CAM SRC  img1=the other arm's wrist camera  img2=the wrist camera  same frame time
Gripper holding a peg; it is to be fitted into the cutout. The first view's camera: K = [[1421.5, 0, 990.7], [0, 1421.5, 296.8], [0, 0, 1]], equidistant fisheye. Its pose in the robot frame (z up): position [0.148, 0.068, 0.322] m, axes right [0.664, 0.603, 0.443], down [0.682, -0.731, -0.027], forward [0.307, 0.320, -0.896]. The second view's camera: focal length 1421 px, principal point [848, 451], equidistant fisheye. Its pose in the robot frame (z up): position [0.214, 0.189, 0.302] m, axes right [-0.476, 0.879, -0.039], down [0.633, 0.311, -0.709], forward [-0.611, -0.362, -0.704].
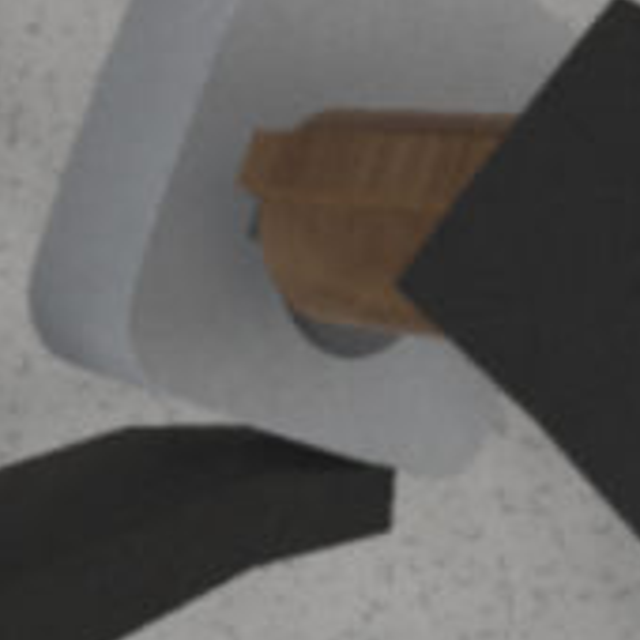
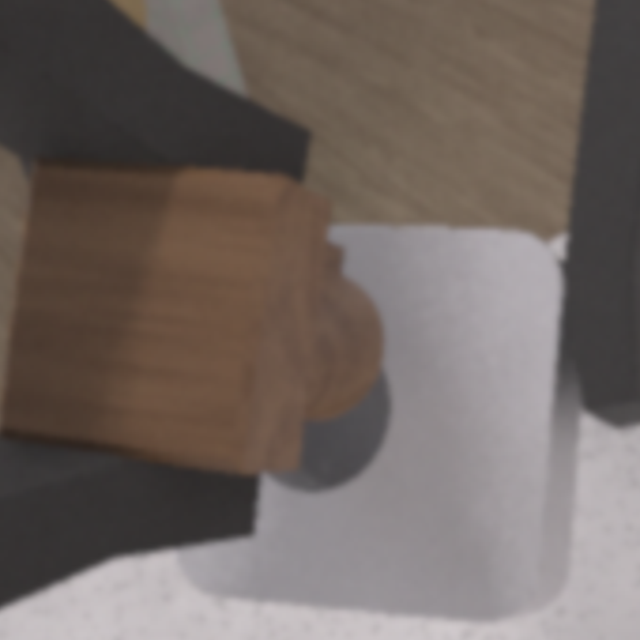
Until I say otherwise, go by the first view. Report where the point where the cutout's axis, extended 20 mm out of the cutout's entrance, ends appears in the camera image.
[530, 274]
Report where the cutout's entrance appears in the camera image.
[363, 246]
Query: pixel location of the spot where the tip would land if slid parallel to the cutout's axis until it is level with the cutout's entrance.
[310, 210]
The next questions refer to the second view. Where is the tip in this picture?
[313, 344]
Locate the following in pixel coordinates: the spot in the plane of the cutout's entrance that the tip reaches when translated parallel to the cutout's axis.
[324, 349]
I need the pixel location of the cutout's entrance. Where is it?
[313, 408]
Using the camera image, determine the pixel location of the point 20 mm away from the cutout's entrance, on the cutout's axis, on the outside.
[243, 390]
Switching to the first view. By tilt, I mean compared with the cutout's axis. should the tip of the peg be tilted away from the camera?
yes
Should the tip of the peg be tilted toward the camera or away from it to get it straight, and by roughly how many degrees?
Away from the camera, 4.6°
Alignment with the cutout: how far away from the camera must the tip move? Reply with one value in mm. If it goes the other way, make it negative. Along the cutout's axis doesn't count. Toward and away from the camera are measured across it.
6.7
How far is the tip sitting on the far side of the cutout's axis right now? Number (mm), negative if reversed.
-6.7
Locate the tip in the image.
[336, 214]
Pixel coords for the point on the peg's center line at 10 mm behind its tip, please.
[426, 222]
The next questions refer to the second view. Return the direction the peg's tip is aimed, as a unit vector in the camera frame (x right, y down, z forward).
[-0.04, -0.01, 1.00]
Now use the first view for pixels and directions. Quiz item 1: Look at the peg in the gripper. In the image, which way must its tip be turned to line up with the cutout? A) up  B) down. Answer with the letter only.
A
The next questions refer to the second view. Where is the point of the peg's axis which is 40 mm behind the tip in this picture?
[169, 316]
